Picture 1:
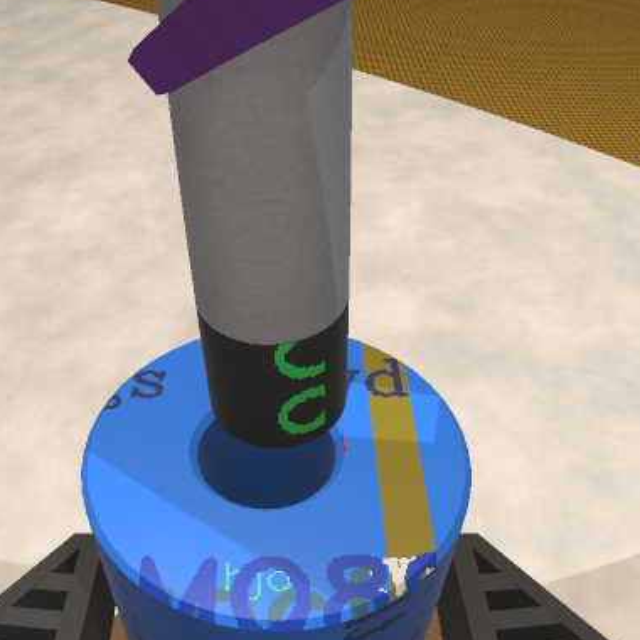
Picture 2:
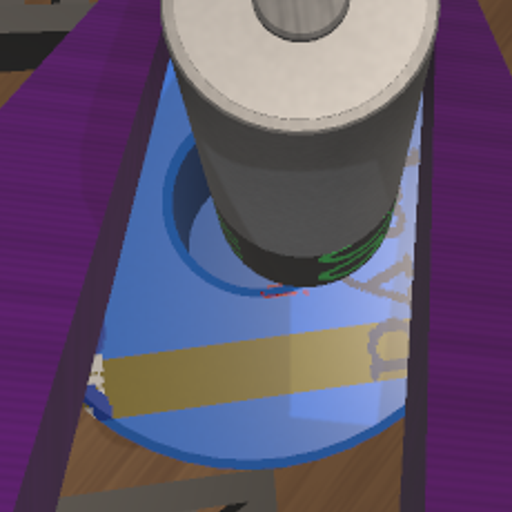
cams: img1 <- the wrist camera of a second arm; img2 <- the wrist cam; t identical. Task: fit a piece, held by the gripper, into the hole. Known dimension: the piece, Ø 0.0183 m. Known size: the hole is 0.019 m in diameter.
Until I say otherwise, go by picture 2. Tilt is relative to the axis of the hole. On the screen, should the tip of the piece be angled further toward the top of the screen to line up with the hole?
Yes

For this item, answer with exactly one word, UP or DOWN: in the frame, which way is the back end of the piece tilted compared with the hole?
UP

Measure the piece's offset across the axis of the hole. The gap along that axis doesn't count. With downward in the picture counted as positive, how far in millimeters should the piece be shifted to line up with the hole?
-1.0 mm

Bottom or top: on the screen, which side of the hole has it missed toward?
bottom

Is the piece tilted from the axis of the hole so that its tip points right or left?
Right

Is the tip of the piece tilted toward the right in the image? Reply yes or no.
yes
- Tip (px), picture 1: (278, 397)
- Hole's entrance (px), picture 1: (266, 448)
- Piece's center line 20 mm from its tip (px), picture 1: (271, 281)
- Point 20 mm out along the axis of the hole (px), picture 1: (265, 338)
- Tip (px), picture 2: (306, 200)
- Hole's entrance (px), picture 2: (261, 198)
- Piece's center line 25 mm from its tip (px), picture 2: (304, 142)
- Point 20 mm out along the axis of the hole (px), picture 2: (261, 163)
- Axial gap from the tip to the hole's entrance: 5.4 mm
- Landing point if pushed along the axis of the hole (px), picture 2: (304, 208)
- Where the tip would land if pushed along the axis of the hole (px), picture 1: (278, 423)
